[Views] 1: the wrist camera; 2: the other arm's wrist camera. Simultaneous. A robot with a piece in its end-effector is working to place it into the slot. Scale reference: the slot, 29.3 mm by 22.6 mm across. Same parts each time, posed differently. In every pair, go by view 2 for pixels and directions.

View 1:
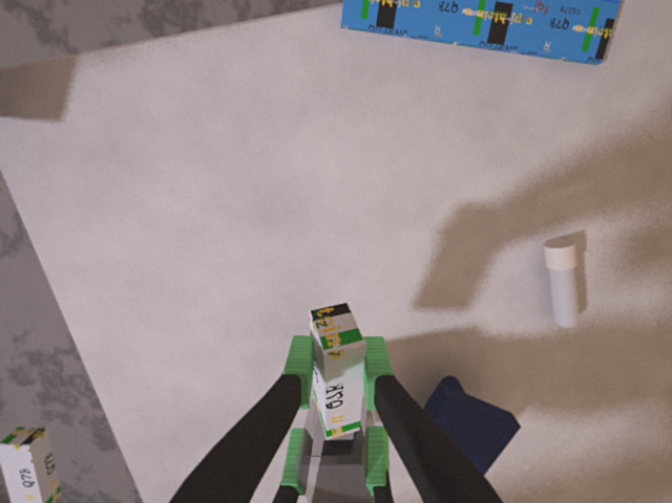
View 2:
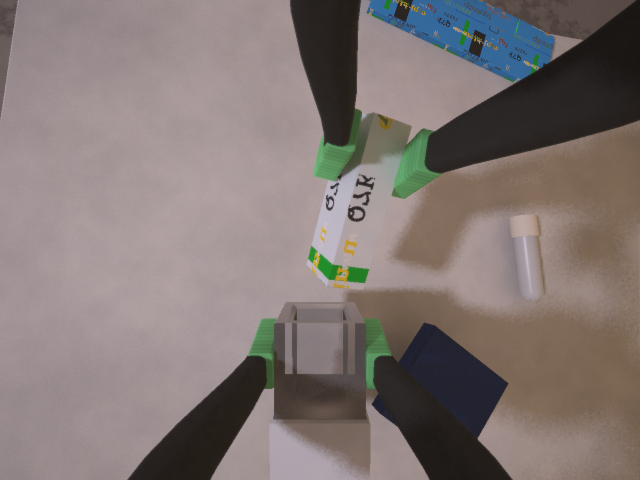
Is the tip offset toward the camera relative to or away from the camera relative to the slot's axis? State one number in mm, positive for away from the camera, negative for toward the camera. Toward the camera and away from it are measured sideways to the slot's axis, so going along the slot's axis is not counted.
-4
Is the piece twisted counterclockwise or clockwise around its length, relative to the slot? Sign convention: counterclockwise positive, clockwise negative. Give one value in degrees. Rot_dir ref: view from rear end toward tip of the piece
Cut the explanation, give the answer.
+24
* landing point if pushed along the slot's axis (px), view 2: (333,313)
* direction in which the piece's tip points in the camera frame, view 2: [-0.25, 0.94, 0.21]

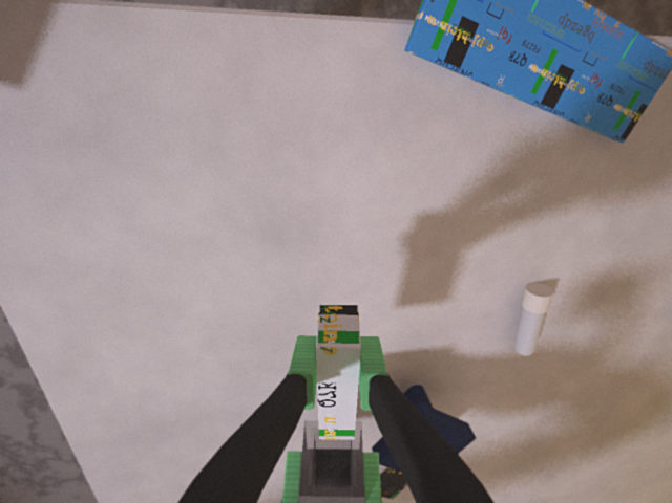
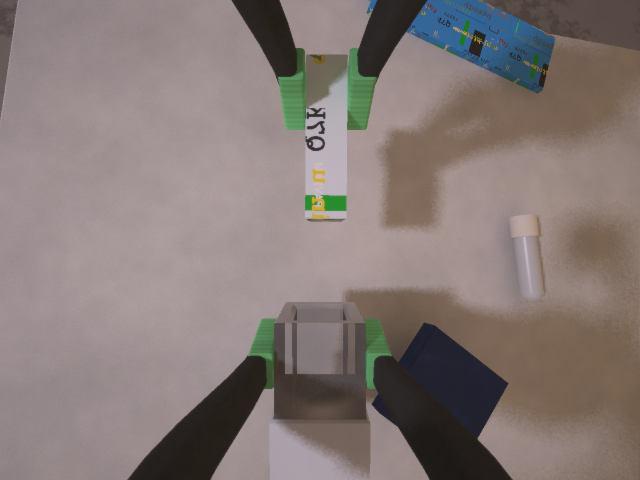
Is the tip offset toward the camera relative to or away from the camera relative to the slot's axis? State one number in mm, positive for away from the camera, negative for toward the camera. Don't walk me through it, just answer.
0
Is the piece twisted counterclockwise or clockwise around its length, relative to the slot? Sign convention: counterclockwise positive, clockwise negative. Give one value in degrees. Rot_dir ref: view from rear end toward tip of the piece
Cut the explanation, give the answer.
0
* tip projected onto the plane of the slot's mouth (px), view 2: (325,311)
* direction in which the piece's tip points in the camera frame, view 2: [-0.01, 1.00, 0.01]

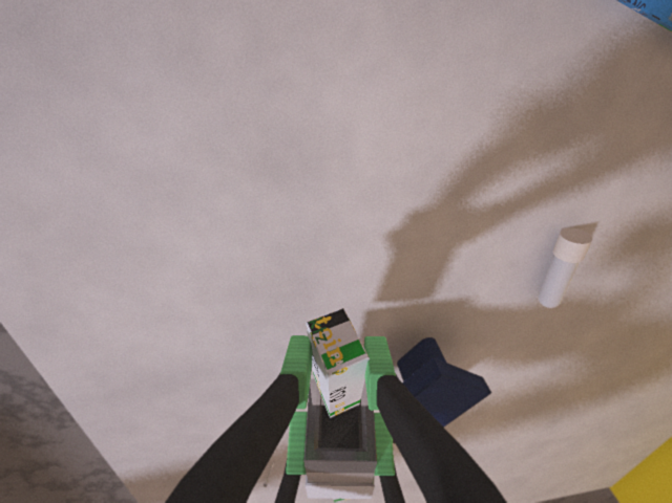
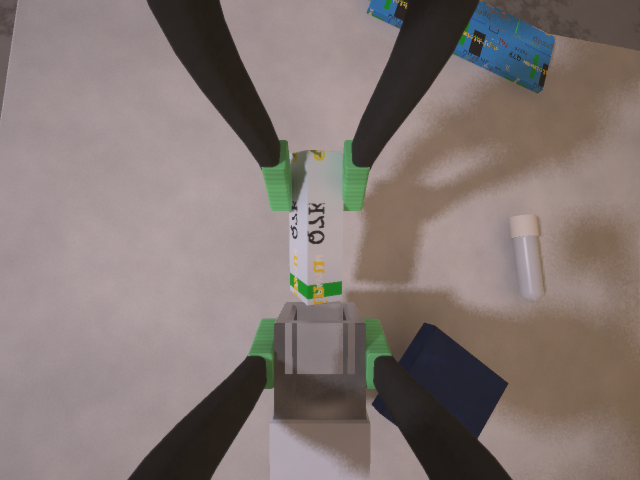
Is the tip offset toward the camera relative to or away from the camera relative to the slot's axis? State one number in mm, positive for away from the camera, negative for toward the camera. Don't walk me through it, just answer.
+13
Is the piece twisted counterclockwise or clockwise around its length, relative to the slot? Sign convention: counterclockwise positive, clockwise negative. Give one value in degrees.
+24
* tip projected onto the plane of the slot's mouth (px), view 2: (314,305)
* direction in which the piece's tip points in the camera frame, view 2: [0.00, 0.98, 0.17]
